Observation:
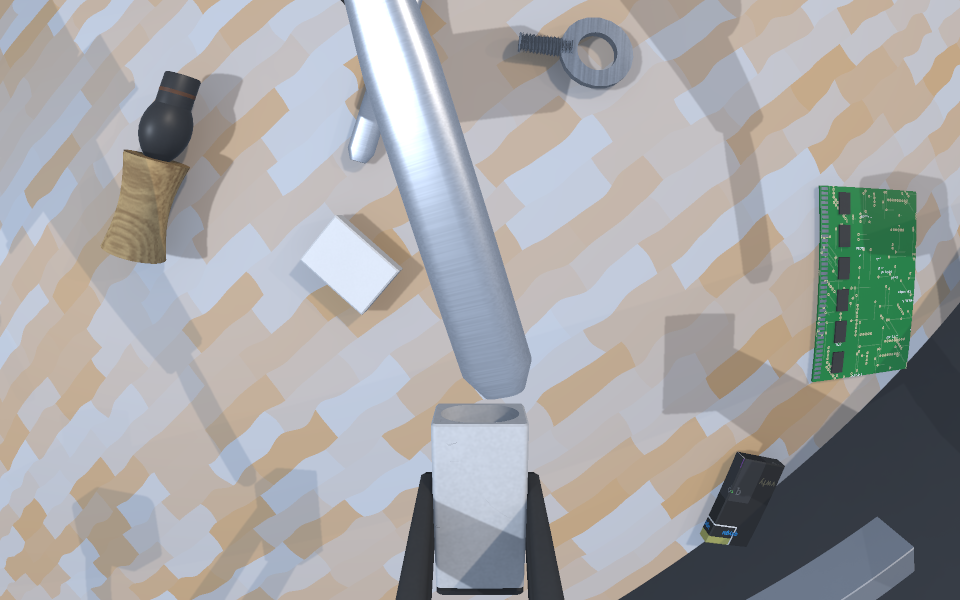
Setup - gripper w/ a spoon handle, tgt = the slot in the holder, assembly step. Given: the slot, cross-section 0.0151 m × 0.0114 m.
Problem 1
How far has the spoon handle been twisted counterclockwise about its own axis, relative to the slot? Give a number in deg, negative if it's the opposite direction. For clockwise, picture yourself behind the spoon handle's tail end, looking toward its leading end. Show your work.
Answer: Across its leading end, its midline runs from (484, 394) to (525, 387)
Matched to the slot, that would run from (484, 397) to (525, 385)
So it's rolled about 15° clockwise
Answer: -15

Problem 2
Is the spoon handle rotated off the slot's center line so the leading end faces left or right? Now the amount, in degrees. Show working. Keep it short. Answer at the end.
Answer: Leading end at (504, 391)
50 mm back along its center line: (393, 46)
If it were straight, that would be at (504, 47)
The difference has a component of 106.1 px left
At about 7.3 px/mm, that's 106.1 / 7.3 = 14.5 mm
Its tail end leans asin(14.5 / 50) = 17° that way, so its leading end points right
Answer: 17 degrees right

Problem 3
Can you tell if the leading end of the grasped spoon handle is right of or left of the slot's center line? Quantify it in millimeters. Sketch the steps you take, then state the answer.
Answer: Leading end at (504, 391), slot at (479, 413)
Gap along the axis ≈ 10.9 mm
Pushed straight in, it lands at (503, 461)
Its miss has a component of 23.7 px right
Scale that way ≈ 5.86 px/mm
Offset = 23.7 / 5.86 = 4.0 mm
Answer: 4.0 mm right

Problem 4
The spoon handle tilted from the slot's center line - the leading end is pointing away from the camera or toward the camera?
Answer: away

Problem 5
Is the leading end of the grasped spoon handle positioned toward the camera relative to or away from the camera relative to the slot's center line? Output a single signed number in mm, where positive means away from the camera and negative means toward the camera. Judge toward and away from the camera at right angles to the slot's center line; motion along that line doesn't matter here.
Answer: -24.4

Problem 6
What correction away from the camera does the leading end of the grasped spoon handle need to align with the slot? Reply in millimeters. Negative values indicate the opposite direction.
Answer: 24.4
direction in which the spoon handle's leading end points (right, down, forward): [0.29, 0.92, 0.26]
